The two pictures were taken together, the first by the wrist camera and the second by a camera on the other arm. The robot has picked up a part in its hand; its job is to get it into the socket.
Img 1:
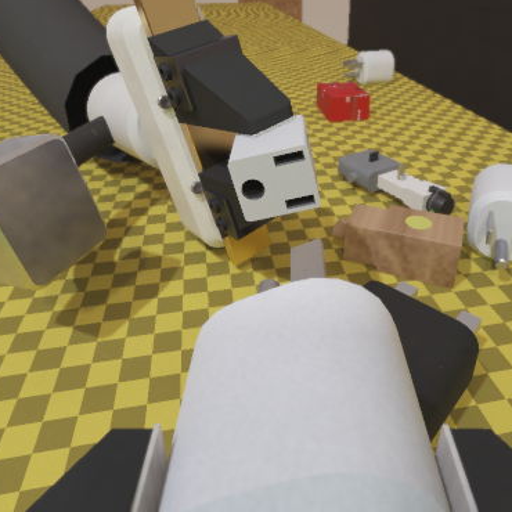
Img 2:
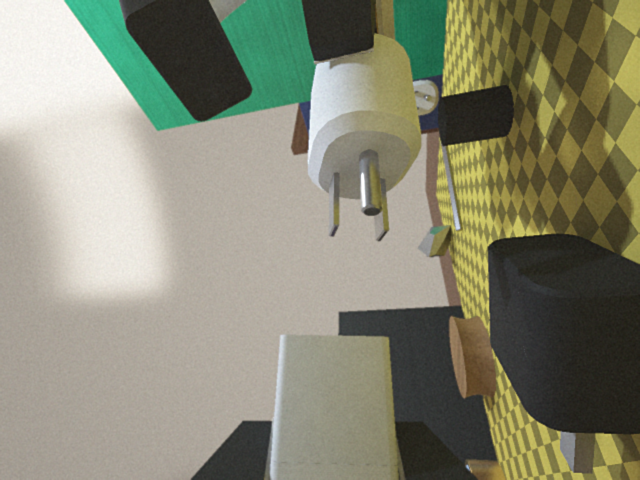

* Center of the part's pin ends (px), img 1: [295, 277]
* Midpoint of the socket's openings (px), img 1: [275, 185]
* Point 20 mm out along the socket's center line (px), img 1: [273, 227]
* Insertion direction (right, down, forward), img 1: [-0.01, -0.44, 0.90]
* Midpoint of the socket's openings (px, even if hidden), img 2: [333, 345]
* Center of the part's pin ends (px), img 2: [364, 224]
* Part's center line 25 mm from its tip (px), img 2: [360, 145]
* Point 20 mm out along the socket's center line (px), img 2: [333, 251]
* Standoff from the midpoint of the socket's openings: 29 mm
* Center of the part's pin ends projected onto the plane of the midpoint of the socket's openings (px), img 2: [369, 349]
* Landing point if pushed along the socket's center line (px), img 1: [292, 207]
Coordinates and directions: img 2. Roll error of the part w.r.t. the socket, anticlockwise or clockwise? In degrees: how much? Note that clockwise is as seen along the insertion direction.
10° anticlockwise
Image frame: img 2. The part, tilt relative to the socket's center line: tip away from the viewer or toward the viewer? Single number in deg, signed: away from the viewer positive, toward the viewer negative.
0
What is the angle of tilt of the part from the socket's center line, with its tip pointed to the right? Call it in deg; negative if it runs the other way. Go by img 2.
0
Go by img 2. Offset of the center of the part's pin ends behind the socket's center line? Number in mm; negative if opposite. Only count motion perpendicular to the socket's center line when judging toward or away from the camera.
3
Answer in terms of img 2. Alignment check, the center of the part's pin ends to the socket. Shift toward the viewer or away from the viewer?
Toward
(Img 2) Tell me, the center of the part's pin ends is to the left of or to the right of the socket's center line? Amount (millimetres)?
7 mm right
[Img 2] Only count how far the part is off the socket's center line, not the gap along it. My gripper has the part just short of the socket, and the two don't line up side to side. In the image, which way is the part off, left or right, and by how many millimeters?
Right, 7 mm
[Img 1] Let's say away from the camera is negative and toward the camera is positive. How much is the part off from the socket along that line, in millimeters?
-7 mm
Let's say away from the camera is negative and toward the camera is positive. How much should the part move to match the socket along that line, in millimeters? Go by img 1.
+7 mm
